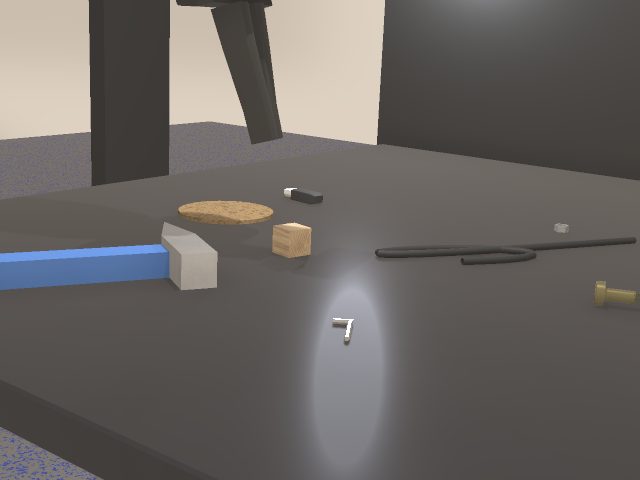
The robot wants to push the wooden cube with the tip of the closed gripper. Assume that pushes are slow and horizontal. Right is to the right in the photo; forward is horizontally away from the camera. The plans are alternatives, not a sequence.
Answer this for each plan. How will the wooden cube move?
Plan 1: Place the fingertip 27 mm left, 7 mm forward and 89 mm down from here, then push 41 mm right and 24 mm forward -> It slides, and turns clockwise by about 35° (seen from above).
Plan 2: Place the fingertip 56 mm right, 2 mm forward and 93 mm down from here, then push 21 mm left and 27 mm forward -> It slides, and turns counterclockwise by about 30° (seen from above).
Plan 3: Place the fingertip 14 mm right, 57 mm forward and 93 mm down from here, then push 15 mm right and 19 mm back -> It slides, and turns clockwise by about 55° (seen from above).
